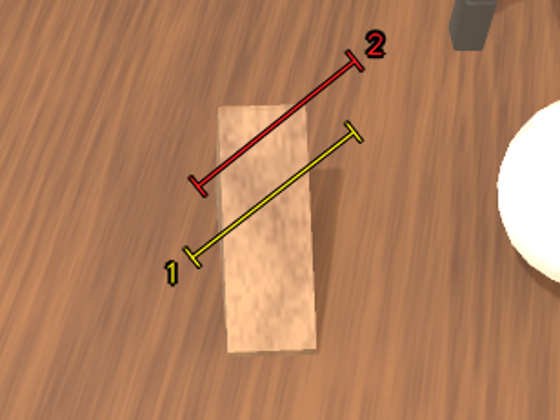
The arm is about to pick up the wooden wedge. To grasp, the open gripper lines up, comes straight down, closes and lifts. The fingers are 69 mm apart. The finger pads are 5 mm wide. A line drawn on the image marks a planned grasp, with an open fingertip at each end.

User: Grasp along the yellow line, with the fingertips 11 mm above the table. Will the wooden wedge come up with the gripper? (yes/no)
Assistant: yes
